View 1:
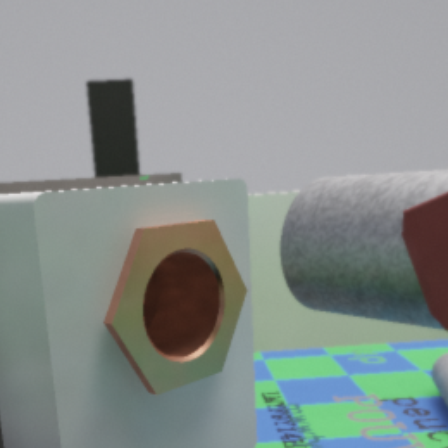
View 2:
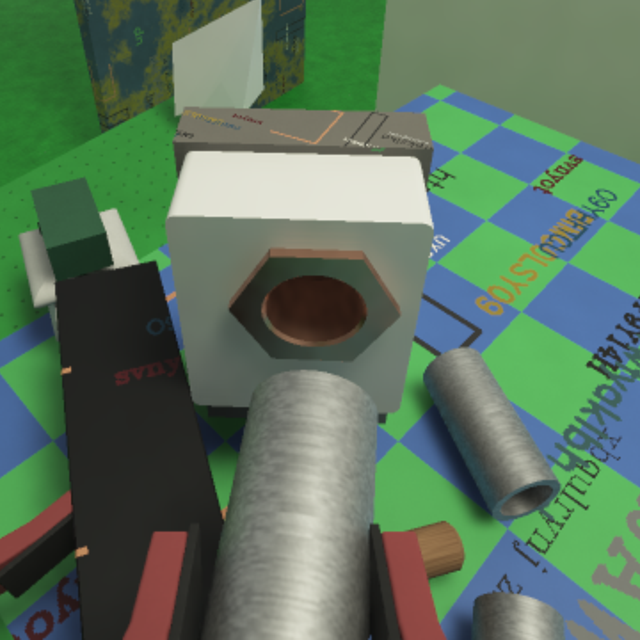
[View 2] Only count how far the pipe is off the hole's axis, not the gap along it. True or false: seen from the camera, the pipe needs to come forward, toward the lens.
False

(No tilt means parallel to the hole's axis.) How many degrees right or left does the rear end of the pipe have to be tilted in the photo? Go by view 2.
6° right.

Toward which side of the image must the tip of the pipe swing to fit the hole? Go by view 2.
Left

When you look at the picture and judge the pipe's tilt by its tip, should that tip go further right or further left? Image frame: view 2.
The tip should go further left.
